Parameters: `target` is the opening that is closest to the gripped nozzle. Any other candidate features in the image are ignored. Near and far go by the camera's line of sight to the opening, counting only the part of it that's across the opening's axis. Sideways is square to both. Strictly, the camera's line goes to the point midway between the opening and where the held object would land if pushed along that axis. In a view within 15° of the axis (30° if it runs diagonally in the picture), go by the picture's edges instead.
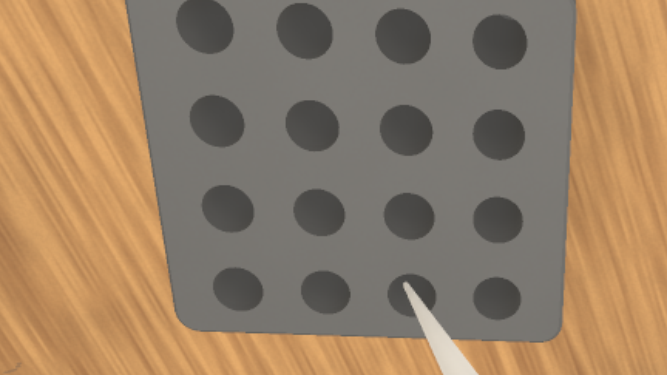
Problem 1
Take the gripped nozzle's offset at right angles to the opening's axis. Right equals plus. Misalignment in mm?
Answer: -1.8 mm

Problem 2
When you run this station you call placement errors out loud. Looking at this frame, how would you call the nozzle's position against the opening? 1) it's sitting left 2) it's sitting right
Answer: 1

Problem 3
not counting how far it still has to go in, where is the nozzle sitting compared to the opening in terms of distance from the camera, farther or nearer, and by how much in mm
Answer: nearer, 3.4 mm

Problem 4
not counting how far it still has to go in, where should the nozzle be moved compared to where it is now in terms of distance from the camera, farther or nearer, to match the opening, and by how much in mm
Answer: farther, 3.4 mm

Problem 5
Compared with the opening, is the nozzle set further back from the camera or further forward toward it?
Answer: Further forward

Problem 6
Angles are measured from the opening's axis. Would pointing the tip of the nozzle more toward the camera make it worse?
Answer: No

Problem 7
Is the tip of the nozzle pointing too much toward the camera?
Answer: No

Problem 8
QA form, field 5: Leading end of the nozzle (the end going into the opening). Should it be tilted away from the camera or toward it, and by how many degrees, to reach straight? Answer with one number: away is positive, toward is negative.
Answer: -9.9°

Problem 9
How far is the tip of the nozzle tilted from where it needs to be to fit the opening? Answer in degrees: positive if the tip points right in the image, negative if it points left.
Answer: -18.4°

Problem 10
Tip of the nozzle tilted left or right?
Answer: Left
